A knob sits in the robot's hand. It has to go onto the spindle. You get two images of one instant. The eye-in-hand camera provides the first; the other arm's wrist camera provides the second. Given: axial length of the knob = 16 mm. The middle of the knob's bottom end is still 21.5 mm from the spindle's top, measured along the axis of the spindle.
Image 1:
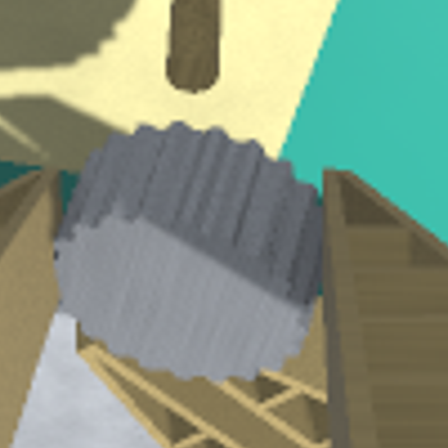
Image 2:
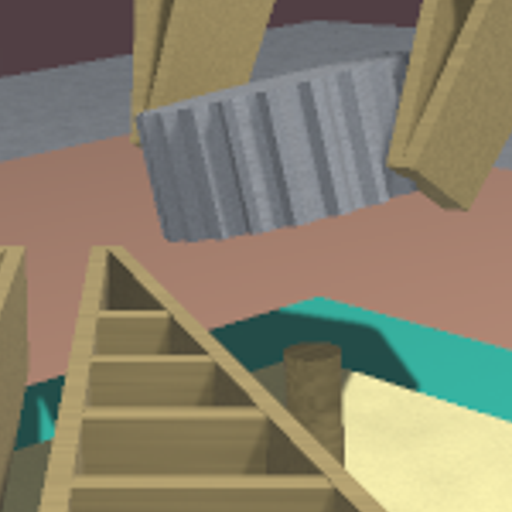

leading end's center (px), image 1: (205,211)
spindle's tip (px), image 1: (192,74)
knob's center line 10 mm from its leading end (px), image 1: (186,268)
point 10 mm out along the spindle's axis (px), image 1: (188,124)
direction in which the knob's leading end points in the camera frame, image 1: [0.21, -0.74, 0.64]
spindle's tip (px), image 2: (312,351)
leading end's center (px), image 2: (299,206)
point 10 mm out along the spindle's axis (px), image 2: (309,280)
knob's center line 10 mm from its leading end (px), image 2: (282,130)
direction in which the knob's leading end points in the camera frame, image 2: [0.23, 0.96, 0.13]
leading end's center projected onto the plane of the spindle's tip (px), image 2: (306,366)
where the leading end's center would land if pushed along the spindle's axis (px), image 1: (210,99)
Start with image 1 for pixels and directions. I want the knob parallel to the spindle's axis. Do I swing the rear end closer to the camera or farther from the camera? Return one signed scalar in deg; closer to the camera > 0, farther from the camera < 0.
1
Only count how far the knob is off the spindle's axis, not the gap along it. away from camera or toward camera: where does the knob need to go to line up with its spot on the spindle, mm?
toward camera, 5.0 mm
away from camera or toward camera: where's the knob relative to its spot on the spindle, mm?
away from camera, 5.0 mm
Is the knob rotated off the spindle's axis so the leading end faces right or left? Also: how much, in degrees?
12° right
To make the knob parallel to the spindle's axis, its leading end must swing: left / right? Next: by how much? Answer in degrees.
12° left
